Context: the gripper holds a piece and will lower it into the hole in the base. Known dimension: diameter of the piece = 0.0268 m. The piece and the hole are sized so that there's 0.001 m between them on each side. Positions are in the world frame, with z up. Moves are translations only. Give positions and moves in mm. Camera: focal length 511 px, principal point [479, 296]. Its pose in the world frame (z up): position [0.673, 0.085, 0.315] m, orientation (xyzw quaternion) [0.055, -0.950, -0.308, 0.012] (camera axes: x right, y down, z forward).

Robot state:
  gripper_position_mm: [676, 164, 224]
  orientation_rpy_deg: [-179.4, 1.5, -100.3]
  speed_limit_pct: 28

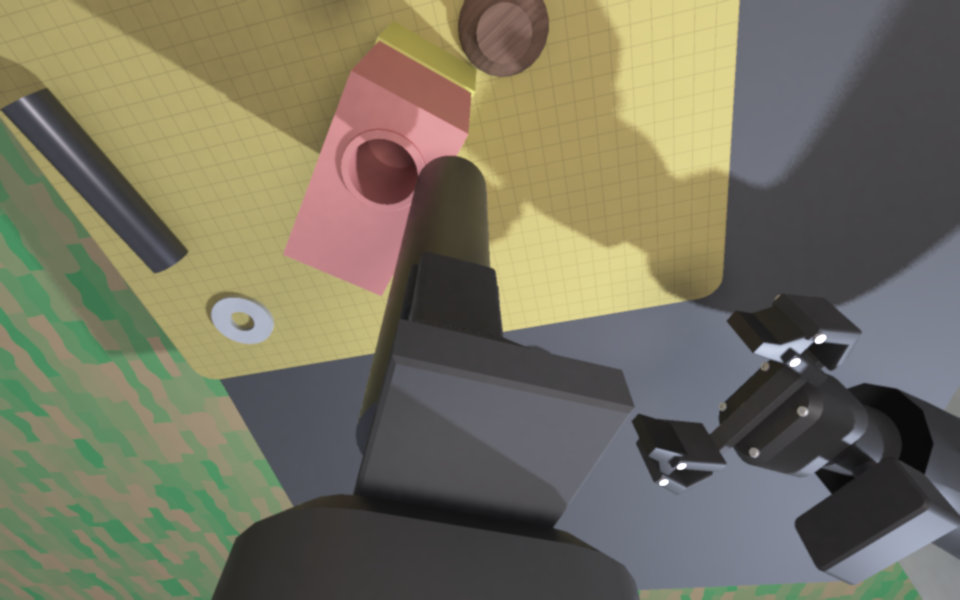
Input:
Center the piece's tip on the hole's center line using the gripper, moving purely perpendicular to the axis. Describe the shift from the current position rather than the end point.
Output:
[29, 5, 0]
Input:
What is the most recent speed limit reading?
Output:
28%
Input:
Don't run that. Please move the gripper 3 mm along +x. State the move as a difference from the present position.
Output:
[3, 0, 0]
